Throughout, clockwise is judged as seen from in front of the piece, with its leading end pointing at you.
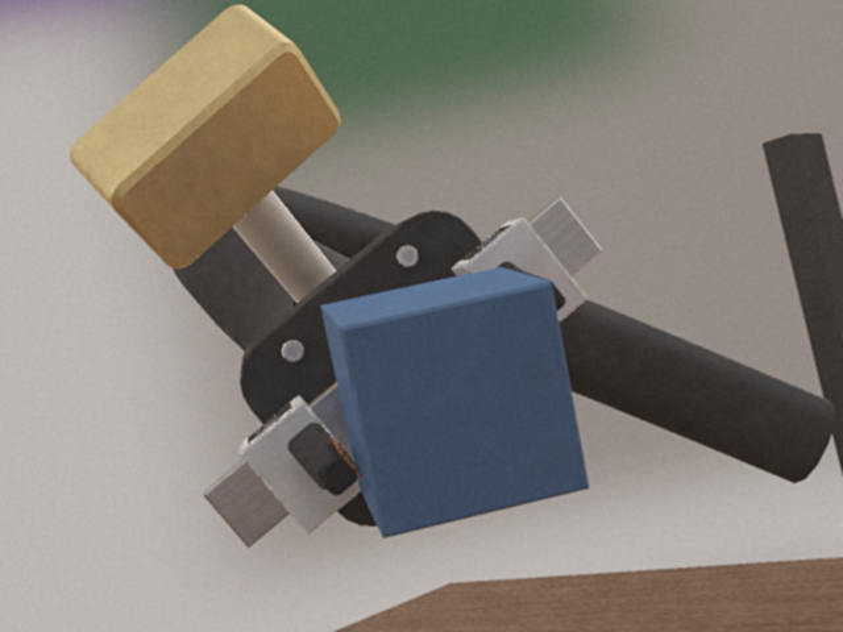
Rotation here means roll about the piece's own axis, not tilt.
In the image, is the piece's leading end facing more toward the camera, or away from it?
toward
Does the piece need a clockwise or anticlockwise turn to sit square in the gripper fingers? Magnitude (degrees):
27 deg anticlockwise
